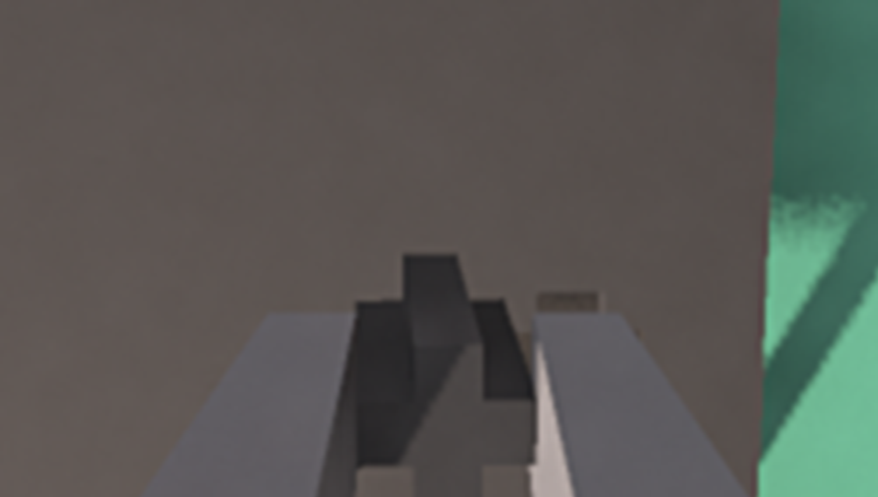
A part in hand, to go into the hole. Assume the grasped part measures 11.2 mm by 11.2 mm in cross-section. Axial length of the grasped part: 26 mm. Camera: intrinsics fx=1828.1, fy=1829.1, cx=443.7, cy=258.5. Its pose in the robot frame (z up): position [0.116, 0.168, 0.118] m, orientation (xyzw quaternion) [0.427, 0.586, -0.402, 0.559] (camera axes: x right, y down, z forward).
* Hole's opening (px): [569, 363]
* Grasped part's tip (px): [429, 326]
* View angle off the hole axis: 17 degrees
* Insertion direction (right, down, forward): [-0.05, -0.22, 0.98]
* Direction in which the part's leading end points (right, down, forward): [-0.05, -0.22, 0.98]
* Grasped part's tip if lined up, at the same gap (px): [599, 432]
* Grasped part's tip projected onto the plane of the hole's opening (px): [419, 268]

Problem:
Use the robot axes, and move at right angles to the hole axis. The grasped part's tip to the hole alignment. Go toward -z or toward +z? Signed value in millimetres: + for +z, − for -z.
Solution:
-13.0

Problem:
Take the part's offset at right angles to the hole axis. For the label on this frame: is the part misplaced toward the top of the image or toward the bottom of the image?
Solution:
Top

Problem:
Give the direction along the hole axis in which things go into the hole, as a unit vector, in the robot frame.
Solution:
[0.10, -0.99, 0.00]

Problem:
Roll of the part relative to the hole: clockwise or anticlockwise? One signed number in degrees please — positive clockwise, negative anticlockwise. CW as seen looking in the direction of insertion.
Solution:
0

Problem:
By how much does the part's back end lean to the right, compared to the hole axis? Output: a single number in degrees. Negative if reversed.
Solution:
0

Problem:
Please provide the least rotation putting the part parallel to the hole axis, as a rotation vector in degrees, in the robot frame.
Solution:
[0, 0, 0]
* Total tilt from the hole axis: 0 degrees
